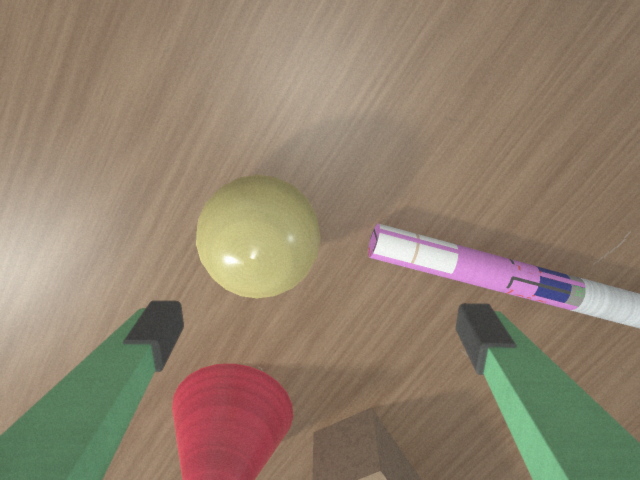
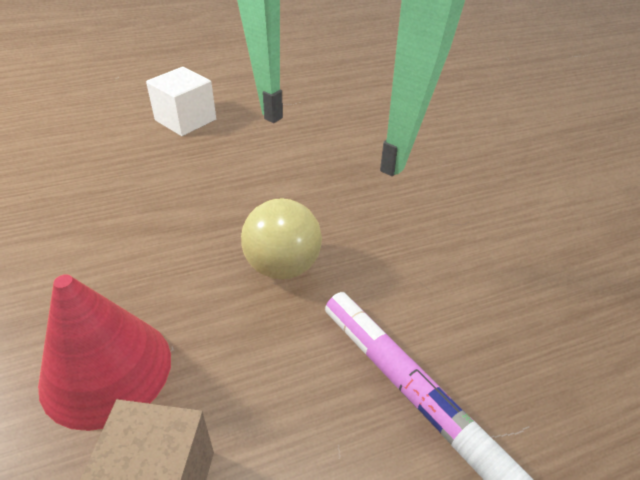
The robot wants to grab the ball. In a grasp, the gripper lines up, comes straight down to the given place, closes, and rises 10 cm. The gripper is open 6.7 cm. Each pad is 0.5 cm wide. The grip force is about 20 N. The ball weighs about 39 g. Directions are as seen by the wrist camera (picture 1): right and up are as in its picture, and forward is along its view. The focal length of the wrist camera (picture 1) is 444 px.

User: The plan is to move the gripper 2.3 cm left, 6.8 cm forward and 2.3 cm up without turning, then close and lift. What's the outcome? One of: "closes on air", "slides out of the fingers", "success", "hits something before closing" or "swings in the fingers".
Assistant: success

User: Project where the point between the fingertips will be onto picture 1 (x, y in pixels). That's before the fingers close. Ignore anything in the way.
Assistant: [263, 229]

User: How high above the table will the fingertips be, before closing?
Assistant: 2.9 cm

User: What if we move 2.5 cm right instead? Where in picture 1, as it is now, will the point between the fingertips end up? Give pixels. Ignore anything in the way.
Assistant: [423, 315]

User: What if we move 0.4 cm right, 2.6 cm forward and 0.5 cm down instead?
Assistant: [332, 316]

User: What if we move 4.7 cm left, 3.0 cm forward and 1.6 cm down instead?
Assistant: [169, 350]

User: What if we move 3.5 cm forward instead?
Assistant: [320, 297]

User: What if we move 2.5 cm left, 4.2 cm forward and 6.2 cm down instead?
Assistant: [245, 476]

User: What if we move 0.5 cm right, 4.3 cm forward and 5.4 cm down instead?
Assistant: [334, 452]
